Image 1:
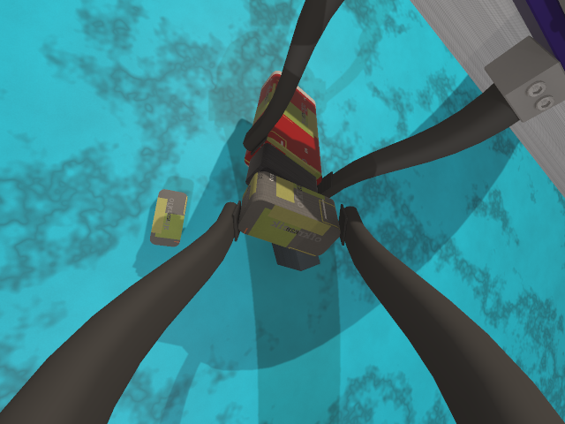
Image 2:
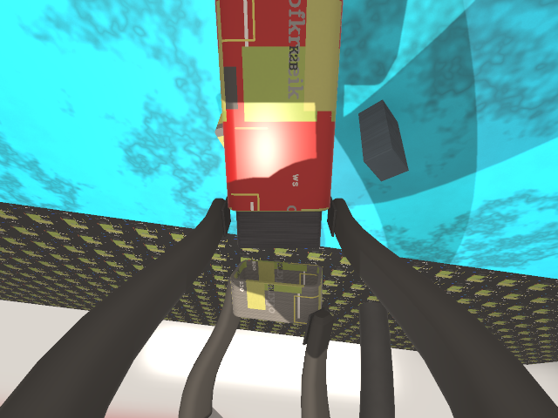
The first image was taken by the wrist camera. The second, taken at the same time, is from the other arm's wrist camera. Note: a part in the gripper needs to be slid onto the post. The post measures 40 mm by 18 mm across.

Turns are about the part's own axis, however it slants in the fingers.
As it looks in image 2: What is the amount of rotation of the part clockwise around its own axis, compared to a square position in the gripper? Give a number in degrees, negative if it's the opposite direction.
-27
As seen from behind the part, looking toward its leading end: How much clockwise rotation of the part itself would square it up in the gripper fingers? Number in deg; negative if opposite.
-27
